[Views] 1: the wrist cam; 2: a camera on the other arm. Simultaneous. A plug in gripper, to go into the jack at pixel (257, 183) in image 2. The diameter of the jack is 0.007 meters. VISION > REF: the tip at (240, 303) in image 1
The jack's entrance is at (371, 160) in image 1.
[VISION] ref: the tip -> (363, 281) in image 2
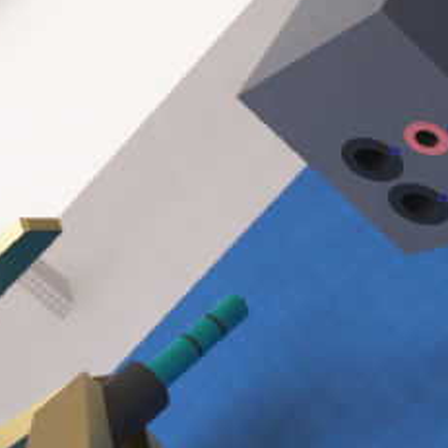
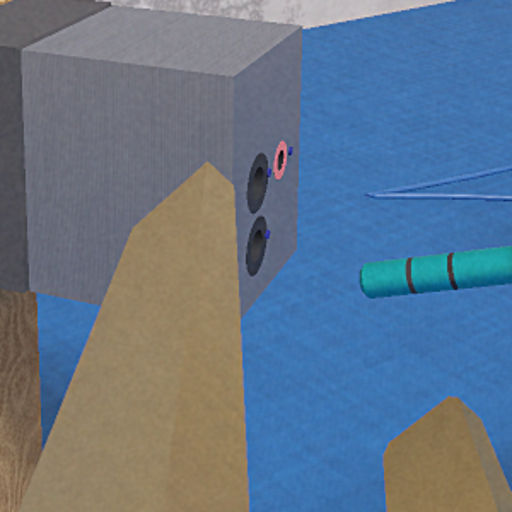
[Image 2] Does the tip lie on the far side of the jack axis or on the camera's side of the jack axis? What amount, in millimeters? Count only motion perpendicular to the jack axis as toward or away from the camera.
23.1 mm to the camera's side
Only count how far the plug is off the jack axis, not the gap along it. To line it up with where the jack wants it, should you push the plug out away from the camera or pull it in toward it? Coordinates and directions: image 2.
Push out
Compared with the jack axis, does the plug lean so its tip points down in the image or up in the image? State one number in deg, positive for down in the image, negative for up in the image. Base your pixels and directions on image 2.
16
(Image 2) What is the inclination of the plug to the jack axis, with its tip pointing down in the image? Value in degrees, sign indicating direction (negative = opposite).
16
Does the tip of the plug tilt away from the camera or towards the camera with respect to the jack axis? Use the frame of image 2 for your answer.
away
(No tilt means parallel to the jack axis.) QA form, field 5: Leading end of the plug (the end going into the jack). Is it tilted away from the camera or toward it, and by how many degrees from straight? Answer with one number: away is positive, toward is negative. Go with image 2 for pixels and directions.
7°
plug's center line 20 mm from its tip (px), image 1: (180, 356)
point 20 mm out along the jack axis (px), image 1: (332, 232)
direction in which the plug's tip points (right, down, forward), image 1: [0.74, -0.52, 0.43]
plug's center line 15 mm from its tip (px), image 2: (444, 272)
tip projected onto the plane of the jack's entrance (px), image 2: (207, 252)
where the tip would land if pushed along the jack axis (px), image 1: (298, 203)
